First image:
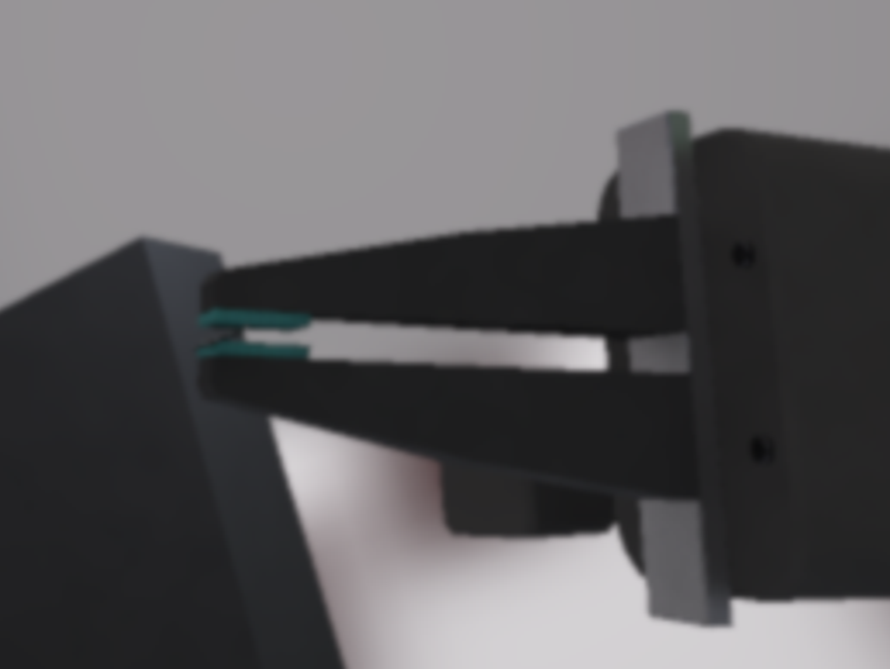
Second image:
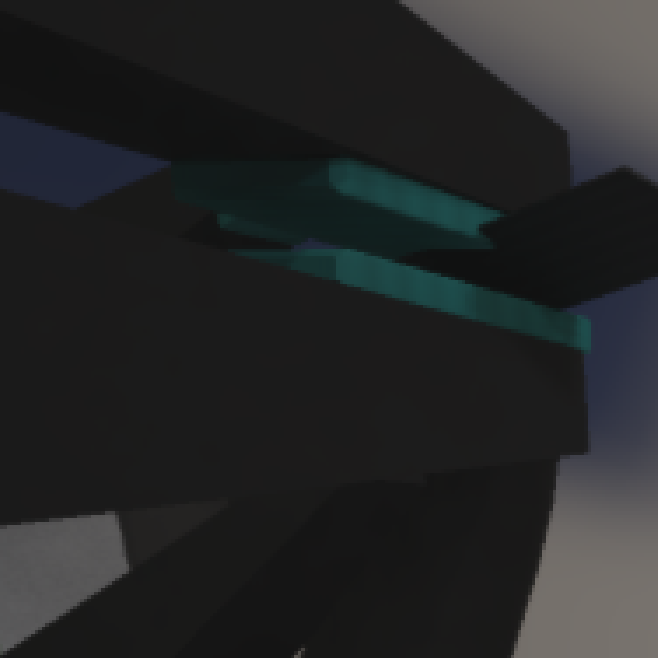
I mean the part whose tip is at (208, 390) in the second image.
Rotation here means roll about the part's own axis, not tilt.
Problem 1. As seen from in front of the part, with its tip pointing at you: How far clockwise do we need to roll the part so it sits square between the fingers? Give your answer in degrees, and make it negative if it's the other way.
19
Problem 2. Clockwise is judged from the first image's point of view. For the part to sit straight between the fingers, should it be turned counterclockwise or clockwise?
Clockwise
